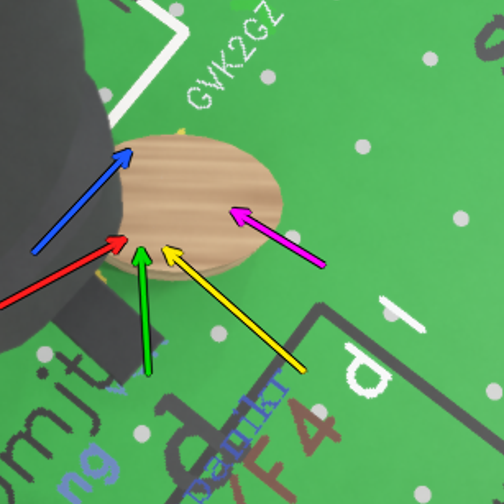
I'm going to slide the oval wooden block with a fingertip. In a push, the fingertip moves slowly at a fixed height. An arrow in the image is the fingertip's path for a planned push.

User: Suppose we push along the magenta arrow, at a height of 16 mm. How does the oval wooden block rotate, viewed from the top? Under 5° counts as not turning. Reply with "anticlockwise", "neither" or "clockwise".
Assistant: anticlockwise
